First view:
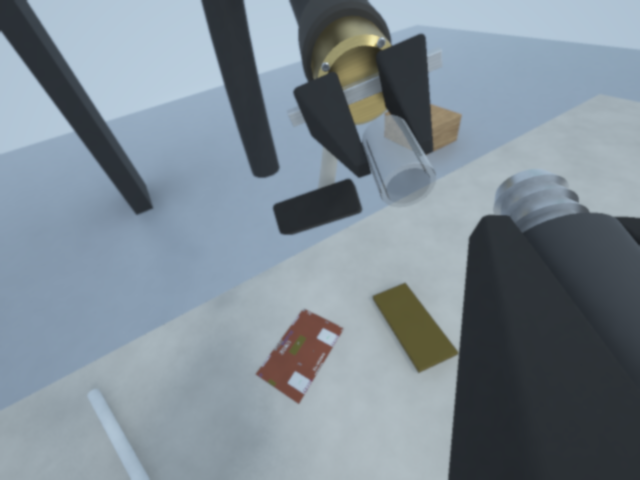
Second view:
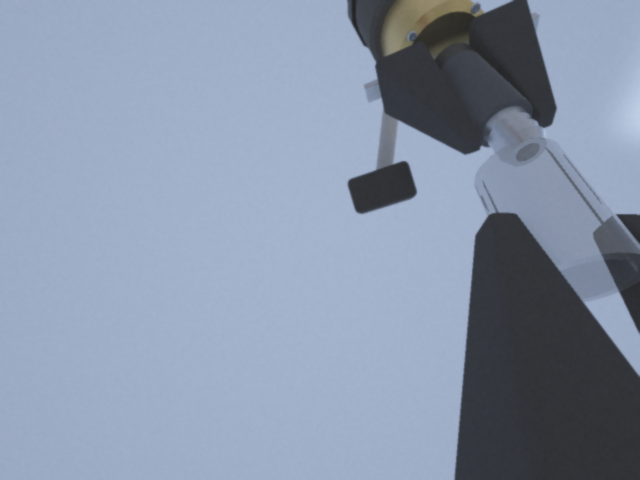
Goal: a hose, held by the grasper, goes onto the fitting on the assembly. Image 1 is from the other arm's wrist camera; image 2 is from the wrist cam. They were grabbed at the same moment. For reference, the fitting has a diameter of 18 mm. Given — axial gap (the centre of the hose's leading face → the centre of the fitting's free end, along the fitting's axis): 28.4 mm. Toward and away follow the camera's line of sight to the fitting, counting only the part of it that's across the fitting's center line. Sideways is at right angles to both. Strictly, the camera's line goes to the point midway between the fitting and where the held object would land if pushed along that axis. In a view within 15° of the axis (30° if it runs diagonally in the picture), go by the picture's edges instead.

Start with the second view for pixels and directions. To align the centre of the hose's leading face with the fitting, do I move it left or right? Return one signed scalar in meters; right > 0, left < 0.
0.0059

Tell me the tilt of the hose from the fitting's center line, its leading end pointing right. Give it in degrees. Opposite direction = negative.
5

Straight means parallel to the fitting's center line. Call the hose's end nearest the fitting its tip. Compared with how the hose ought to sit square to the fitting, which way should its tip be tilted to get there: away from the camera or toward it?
Toward it

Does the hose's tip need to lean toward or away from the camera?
It needs to lean toward the camera.

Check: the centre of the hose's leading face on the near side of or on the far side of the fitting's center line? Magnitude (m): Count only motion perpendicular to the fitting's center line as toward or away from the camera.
0.0326 m to the near side
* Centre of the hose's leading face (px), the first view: [407, 186]
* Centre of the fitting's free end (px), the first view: [522, 188]
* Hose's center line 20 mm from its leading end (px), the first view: [394, 158]
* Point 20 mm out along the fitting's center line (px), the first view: [497, 146]
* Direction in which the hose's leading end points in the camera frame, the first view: [0.11, 0.75, -0.65]
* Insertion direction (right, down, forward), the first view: [-0.02, 0.79, -0.62]
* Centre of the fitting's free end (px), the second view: [527, 152]
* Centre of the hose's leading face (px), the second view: [516, 171]
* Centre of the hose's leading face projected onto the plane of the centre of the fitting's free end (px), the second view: [475, 119]
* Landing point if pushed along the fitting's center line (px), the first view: [421, 241]

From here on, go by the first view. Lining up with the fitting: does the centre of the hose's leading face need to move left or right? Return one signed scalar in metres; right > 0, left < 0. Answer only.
0.0318

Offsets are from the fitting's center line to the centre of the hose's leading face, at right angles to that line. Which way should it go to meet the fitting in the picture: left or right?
Right
